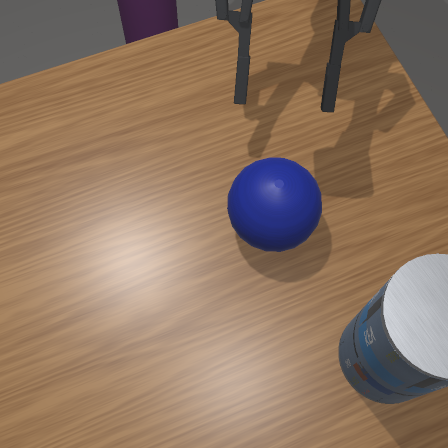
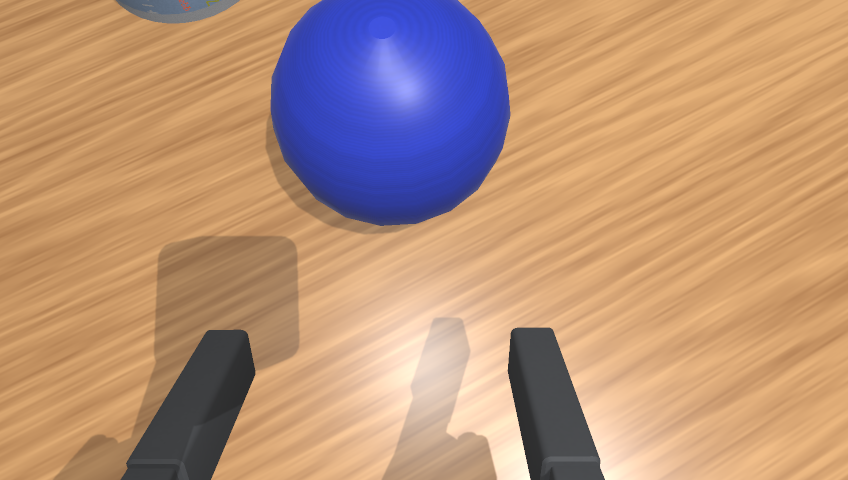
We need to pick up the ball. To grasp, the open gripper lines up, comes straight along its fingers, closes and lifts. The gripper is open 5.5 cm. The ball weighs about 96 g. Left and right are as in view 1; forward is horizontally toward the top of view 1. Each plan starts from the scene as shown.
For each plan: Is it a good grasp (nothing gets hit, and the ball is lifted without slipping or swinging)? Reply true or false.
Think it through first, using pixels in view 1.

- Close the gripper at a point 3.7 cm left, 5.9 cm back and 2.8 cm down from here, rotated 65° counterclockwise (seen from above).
Open fingertips: (212, 225) and (250, 167)
Their height above the table: 2.3 cm
Way in: clear.
The fingers overlap it by 0.8 cm from their tips.
They only catch its edge, so the first finger pushes it aside.
Answer: false

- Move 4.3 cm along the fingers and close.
Open fingertips: (240, 159) and (312, 166)
Their height above the table: 2.1 cm
Way in: clear.
Between the pads: nothing. They close 0.6 cm to the side of it.
Answer: false
